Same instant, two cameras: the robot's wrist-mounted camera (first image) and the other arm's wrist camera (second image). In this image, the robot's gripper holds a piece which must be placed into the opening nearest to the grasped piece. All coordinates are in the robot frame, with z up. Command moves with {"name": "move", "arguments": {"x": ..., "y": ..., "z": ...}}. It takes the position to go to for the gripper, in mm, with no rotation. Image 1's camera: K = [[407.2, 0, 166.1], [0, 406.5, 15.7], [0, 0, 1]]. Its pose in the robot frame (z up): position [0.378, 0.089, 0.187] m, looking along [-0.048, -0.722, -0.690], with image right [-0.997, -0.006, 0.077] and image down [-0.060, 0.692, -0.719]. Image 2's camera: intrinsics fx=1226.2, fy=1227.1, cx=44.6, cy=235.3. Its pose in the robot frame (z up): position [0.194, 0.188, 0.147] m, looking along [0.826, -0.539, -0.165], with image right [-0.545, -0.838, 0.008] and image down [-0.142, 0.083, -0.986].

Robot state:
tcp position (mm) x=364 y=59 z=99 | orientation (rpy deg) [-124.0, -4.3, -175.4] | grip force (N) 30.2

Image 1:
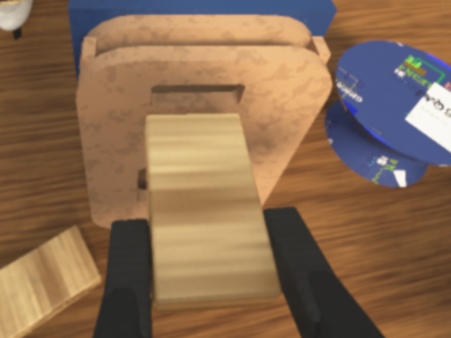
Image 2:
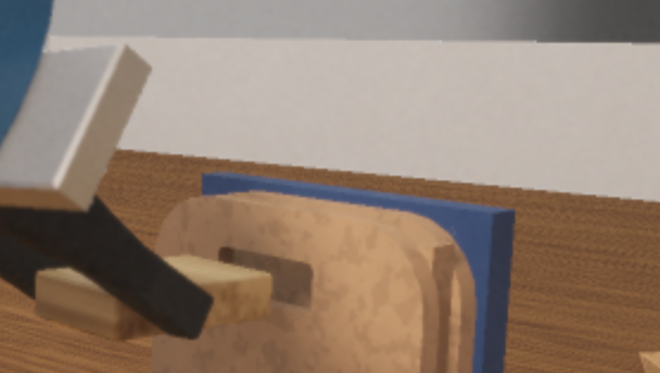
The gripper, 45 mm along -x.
{"name": "move", "arguments": {"x": 319, "y": 59, "z": 99}}

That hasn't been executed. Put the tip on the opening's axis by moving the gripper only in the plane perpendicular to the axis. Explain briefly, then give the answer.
Now at x=364 y=59 z=99
Move by x=-2 y=0 z=1
x: 364 - 2 = 362
y: 59 + 0 = 59
z: 99 + 1 = 100
Answer: {"name": "move", "arguments": {"x": 362, "y": 59, "z": 100}}
